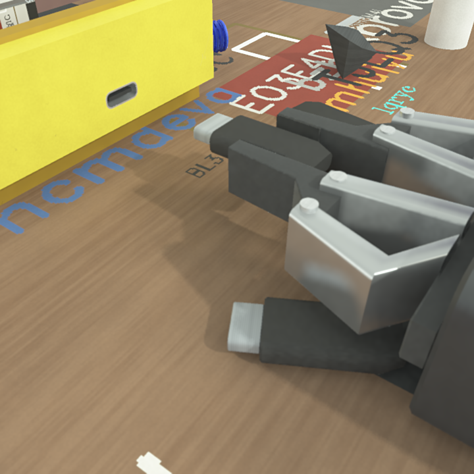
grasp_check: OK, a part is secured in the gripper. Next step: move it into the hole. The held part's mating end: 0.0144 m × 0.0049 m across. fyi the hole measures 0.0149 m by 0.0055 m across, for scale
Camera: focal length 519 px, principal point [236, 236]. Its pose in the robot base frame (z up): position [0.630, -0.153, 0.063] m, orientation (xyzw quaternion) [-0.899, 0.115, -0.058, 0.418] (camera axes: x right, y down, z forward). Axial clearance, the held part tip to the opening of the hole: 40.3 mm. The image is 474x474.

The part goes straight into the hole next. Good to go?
Yes. It's lined up and straight, so push it straight in.

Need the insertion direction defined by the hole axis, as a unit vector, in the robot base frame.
[-0.63, 0.78, 0.00]

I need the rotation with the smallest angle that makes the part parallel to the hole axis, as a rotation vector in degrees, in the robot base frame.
[0, 0, 0]

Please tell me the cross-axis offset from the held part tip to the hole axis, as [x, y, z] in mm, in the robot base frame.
[-0.1, -0.1, -0.2]

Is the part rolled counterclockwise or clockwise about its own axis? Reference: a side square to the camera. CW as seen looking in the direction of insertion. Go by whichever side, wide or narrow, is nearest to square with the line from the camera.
Counterclockwise

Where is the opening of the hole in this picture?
[122, 95]

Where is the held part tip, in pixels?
[206, 125]

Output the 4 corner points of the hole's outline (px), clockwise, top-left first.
[106, 95], [135, 81], [137, 95], [108, 109]

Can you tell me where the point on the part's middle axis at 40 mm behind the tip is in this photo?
[309, 164]

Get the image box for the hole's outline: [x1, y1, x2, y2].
[106, 81, 137, 109]

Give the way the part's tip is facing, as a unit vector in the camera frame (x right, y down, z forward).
[-0.81, -0.39, 0.45]

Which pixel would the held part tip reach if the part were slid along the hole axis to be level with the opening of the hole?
[122, 94]
